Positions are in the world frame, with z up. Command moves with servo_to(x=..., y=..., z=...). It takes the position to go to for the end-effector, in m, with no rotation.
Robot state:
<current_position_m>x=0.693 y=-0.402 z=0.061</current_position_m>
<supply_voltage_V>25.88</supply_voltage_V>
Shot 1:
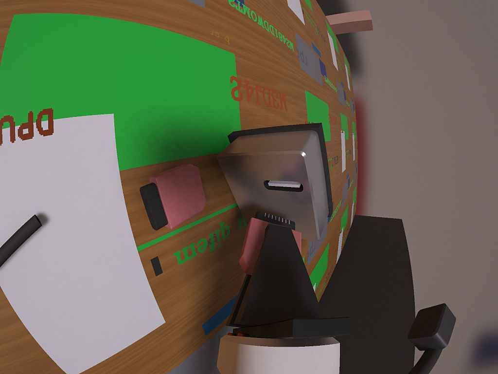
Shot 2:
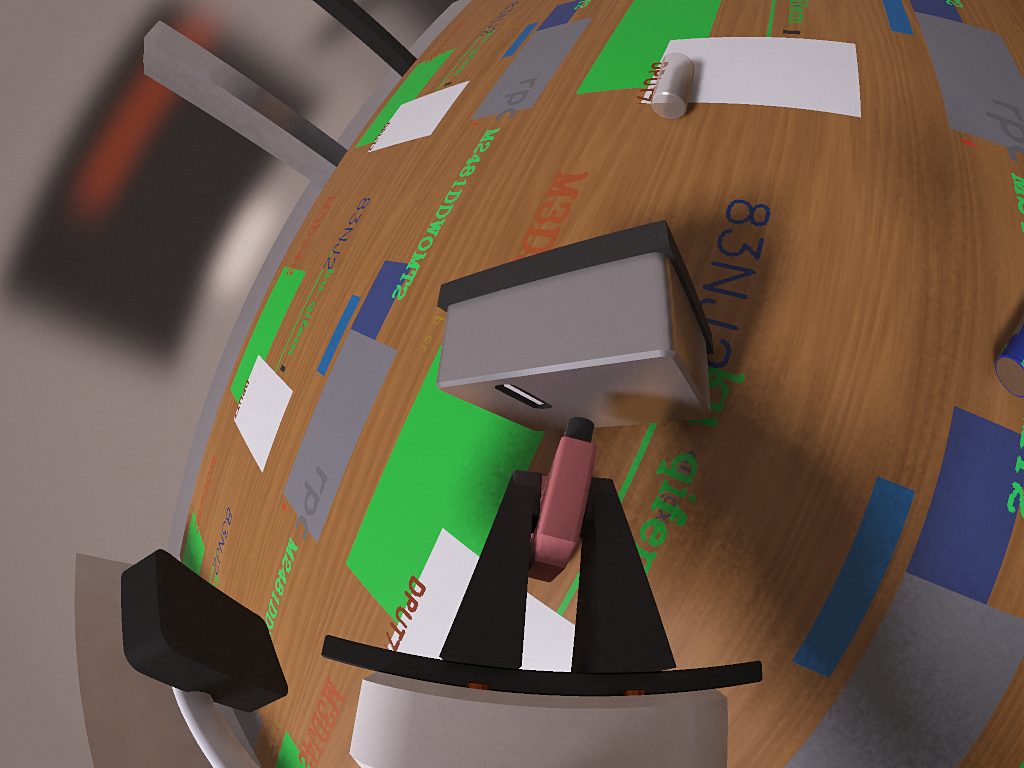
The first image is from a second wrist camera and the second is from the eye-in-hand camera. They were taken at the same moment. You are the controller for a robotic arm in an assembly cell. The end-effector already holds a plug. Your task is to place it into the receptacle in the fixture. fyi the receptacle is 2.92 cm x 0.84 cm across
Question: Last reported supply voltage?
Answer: 25.88 V
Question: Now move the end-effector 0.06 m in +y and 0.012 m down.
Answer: servo_to(x=0.693, y=-0.342, z=0.049)
